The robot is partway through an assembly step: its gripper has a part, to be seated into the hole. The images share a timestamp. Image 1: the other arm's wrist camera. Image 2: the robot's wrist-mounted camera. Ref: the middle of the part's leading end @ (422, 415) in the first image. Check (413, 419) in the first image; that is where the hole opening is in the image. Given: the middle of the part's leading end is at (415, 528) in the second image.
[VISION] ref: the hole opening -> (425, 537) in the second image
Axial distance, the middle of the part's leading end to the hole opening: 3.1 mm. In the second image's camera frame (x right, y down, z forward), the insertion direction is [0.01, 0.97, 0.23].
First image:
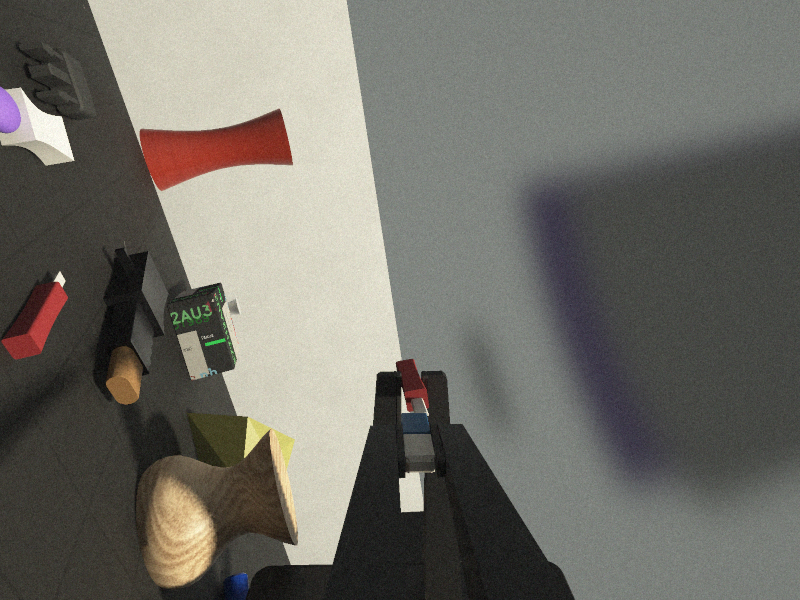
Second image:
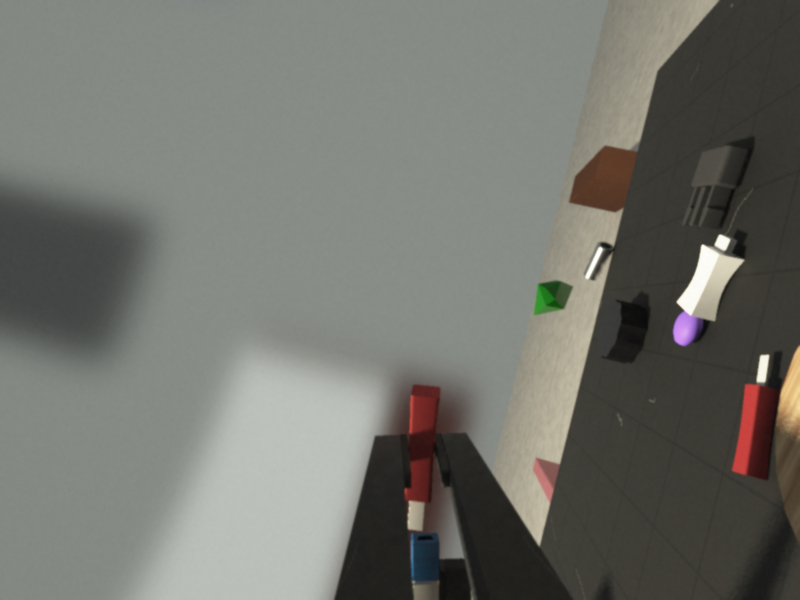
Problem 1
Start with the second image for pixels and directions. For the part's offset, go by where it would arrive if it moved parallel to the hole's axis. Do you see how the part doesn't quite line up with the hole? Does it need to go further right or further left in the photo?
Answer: It needs to go further right.

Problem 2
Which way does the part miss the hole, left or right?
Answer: left

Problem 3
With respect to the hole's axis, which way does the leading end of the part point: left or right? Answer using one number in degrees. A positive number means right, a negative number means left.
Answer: -4

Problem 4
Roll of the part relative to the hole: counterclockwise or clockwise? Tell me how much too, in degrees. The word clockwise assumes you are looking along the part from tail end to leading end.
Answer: 8° clockwise

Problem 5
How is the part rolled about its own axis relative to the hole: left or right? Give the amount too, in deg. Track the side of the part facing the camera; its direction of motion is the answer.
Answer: 8° left

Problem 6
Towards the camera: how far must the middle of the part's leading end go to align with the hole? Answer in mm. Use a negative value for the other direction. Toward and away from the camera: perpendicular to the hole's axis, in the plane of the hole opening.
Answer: 0

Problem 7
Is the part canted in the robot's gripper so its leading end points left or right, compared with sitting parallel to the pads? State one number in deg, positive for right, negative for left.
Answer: -4

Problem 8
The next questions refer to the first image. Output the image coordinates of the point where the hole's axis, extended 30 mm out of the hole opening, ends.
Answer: (408, 380)

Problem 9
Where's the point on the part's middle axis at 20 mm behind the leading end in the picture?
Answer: (412, 388)

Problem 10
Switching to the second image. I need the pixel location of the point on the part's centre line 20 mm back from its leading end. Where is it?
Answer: (420, 460)

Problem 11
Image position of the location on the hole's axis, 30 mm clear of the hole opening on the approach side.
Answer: (425, 434)

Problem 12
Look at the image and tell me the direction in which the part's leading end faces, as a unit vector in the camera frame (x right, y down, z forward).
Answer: [-0.06, 0.97, 0.23]

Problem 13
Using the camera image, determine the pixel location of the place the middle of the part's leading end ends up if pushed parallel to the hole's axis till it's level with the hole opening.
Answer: (415, 538)

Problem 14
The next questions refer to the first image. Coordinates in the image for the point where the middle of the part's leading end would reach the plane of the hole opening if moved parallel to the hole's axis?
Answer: (422, 419)

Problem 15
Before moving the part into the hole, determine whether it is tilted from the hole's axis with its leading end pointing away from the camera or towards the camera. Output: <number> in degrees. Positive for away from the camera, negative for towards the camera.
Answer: 1

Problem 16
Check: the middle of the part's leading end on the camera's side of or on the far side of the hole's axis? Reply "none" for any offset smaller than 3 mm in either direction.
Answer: none

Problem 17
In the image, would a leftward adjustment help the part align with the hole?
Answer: Yes

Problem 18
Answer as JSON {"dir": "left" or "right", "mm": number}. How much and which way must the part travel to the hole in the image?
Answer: {"dir": "left", "mm": 3}
